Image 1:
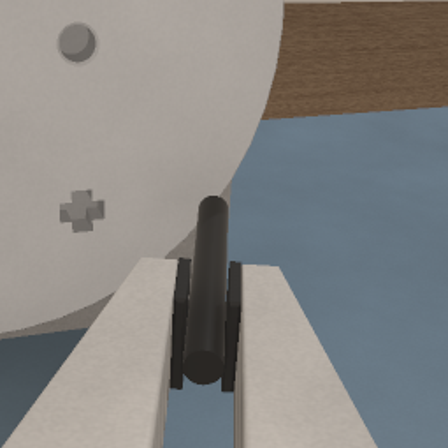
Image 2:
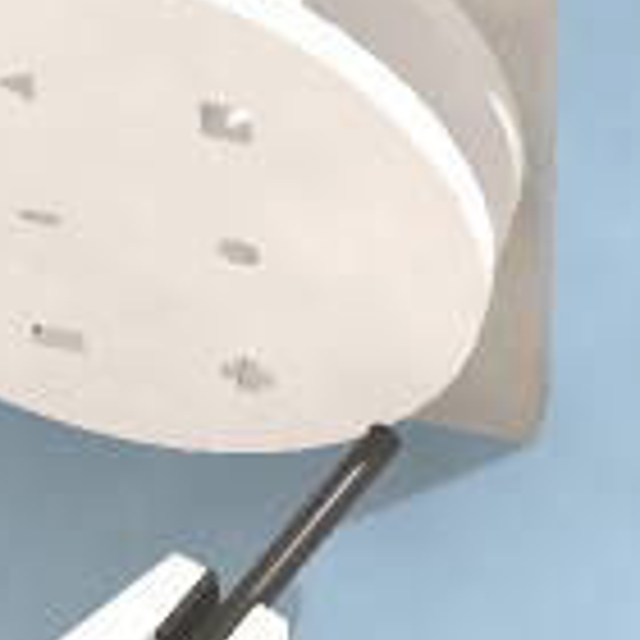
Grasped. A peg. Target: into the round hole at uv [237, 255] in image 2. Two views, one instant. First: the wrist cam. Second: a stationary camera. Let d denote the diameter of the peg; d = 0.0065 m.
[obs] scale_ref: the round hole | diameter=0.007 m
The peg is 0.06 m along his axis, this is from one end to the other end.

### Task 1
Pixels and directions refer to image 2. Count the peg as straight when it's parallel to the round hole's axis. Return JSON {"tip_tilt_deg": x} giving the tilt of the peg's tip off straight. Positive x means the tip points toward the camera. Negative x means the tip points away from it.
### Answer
{"tip_tilt_deg": 5}

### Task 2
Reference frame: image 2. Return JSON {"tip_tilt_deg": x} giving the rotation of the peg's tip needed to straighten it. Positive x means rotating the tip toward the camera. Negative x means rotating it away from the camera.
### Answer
{"tip_tilt_deg": -5}

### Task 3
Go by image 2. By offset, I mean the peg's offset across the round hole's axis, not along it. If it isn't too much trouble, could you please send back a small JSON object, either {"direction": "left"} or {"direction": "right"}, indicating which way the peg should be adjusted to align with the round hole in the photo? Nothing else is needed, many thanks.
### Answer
{"direction": "left"}

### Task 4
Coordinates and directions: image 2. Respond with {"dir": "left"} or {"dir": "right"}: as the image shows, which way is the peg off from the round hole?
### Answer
{"dir": "right"}

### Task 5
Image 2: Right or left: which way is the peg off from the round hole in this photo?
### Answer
It's off to the right.

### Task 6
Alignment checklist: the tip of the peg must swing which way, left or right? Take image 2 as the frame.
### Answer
left

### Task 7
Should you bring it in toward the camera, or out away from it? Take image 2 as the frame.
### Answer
In toward the camera

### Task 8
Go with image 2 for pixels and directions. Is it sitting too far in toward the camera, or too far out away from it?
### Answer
Too far out away from it

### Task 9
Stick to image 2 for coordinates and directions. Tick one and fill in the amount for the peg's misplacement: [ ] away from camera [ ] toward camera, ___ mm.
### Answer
Away from camera, 26.3 mm
